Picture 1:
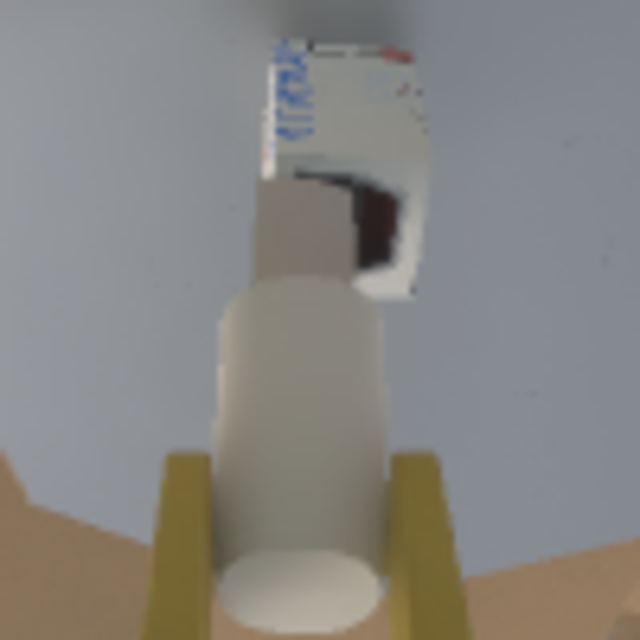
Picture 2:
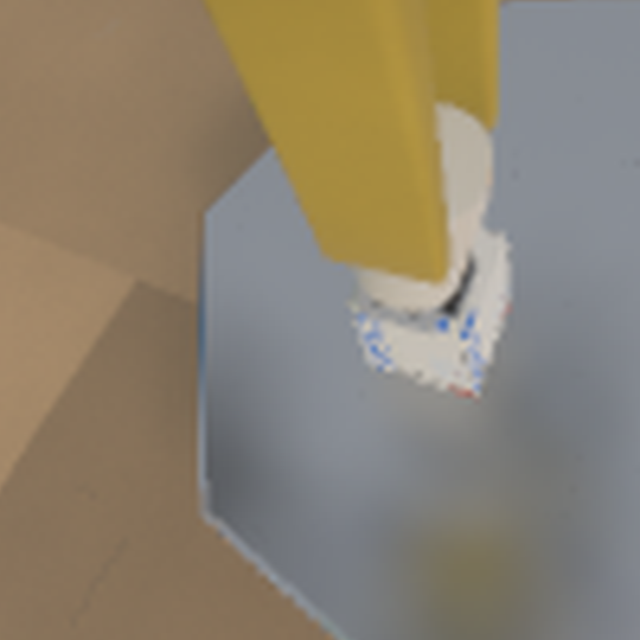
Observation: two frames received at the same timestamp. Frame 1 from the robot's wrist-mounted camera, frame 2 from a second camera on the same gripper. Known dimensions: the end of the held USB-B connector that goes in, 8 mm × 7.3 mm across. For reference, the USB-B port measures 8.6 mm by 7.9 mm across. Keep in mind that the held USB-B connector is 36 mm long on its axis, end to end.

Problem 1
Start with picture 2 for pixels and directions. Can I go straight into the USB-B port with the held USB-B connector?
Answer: No. Tilt the held USB-B connector's back end 8 deg left and 6 deg farther from the camera, pivoting on its tip. Roll it 4 deg clockwise, as seen from its back end. Move the held USB-B connector 2.9 mm right and 2.2 mm farther from the camera. Then slide it straight in.
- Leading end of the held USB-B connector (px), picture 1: (303, 216)
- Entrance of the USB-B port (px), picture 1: (345, 227)
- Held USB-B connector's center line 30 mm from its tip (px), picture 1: (300, 521)
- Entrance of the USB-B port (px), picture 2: (428, 268)
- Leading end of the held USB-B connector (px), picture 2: (403, 291)
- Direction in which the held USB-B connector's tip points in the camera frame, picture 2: [-0.17, 0.10, 0.98]
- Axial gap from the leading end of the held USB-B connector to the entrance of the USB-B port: 0.9 mm
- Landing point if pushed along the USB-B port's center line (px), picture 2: (404, 294)
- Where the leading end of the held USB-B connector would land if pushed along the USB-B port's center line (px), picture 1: (303, 210)

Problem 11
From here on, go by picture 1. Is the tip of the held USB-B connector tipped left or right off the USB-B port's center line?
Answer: Right

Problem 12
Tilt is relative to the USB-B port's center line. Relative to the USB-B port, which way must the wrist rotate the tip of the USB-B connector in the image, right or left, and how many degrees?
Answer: Left, 2 degrees
